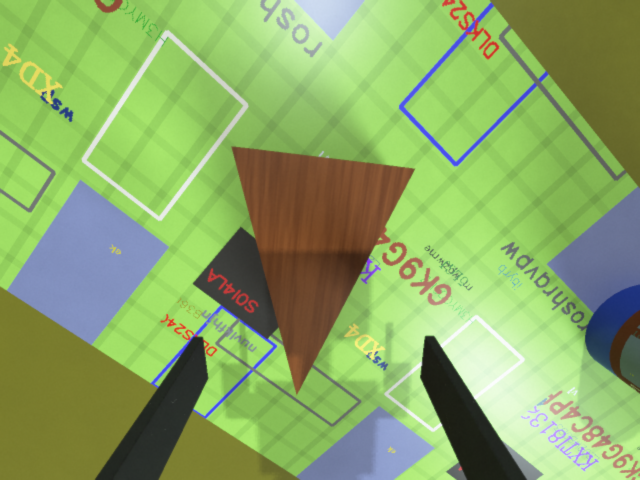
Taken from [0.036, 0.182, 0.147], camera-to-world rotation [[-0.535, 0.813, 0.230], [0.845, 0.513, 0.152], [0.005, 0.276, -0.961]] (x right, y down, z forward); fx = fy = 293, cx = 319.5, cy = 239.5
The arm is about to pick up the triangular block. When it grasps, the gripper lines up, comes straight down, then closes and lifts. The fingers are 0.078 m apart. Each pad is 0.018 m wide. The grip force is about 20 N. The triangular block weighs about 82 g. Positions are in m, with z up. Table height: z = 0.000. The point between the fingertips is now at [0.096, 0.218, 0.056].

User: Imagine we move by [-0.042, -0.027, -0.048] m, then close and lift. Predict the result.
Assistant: It's held firmly, and lifts cleanly.

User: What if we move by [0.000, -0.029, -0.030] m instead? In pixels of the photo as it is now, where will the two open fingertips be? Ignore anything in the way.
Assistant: [171, 282] and [346, 282]

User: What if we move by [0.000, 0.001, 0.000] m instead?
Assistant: [209, 358] and [423, 357]
